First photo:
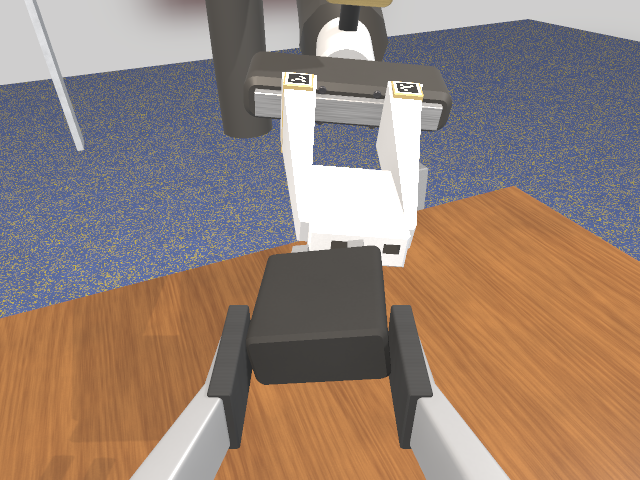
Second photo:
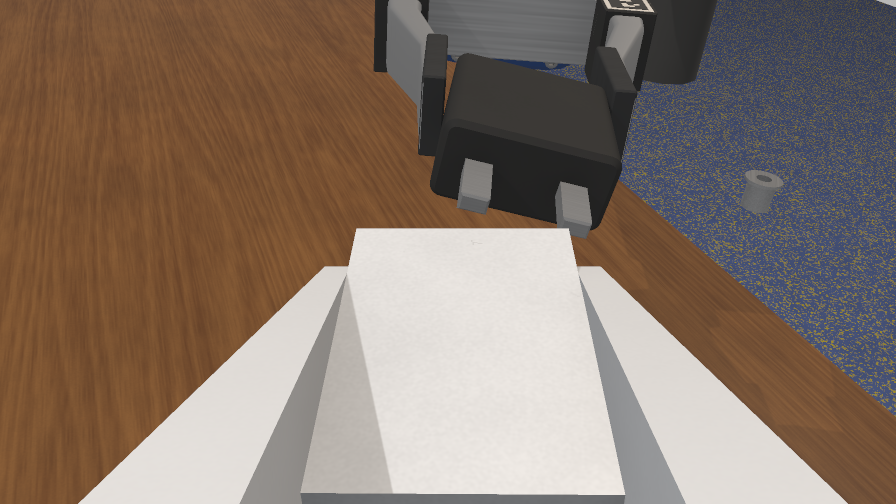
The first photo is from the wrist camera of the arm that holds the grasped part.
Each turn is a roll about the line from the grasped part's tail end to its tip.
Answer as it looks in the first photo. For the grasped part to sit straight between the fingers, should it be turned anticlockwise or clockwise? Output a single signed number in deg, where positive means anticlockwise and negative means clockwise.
-9
